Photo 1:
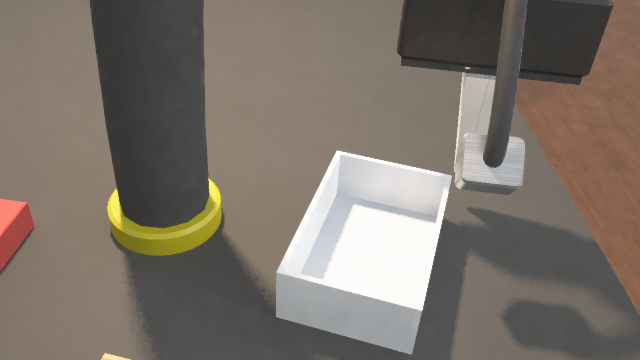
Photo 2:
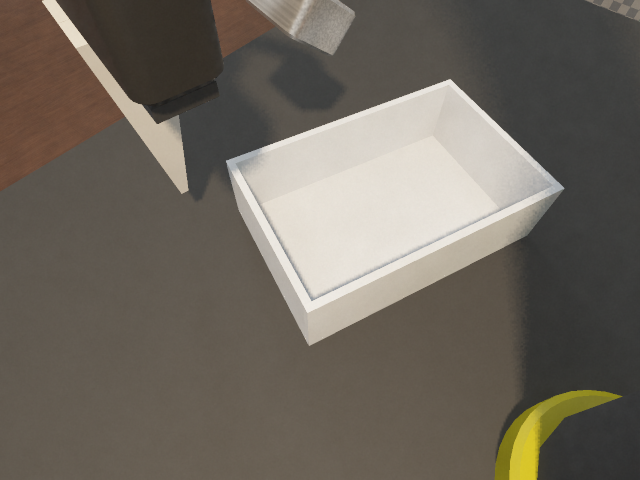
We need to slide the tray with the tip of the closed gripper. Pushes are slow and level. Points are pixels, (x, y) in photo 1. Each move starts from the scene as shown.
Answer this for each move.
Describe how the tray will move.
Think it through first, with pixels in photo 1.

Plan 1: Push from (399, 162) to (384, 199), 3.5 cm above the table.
Center of mass: (369, 247)
Looking along the push, its line passes 0.1 cm left of the center of mass.
That leaves almost no lever to turn it.
Answer: It slides along with almost no turn.

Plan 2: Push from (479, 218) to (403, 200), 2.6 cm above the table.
Center of mass: (369, 247)
Looking along the push, its line passes 5.3 cm right of the center of mass.
Pushing on the right turns it counterclockwise.
Answer: It slides, and turns counterclockwise by about 20° (seen from above).

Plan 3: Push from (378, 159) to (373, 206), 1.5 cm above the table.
Center of mass: (369, 247)
The line of the push goes through the center of mass.
That leaves almost no lever to turn it.
Answer: It slides along with almost no turn.

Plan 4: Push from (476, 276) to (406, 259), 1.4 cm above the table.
Center of mass: (369, 247)
The line of the push goes through the center of mass.
That leaves almost no lever to turn it.
Answer: It slides along with almost no turn.

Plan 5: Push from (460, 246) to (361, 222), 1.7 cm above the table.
Center of mass: (369, 247)
Looking along the push, its line passes 2.4 cm right of the center of mass.
Pushing on the right turns it counterclockwise.
Answer: It slides, and turns counterclockwise by about 30° (seen from above).

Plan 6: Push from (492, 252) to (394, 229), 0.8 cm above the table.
Center of mass: (369, 247)
Looking along the push, its line passes 3.6 cm right of the center of mass.
Pushing on the right turns it counterclockwise.
Answer: It slides, and turns counterclockwise by about 20° (seen from above).

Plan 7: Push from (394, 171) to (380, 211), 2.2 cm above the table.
Center of mass: (369, 247)
The line of the push goes through the center of mass.
That leaves almost no lever to turn it.
Answer: It slides along with almost no turn.
